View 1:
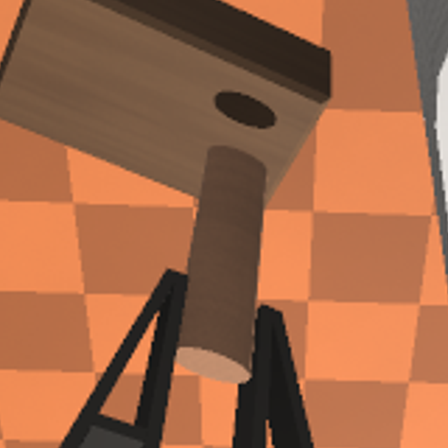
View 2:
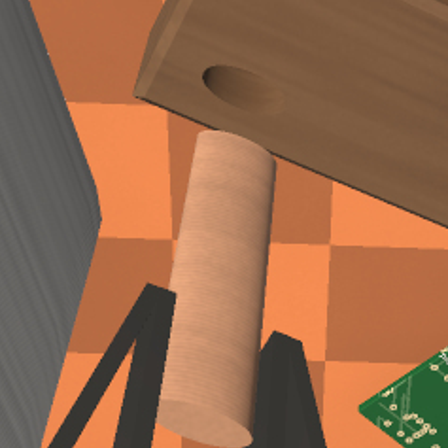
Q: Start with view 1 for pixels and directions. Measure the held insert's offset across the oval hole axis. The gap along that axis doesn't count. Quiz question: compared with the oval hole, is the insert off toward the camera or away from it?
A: Away from it
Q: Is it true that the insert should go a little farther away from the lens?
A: No
